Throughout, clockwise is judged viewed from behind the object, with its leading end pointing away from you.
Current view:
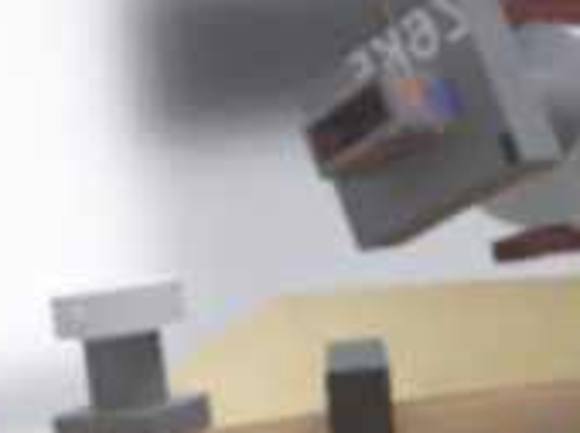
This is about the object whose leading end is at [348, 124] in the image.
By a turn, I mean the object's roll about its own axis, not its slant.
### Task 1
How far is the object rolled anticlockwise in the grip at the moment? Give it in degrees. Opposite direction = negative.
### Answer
-17
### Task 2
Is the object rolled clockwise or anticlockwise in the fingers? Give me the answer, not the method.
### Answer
clockwise
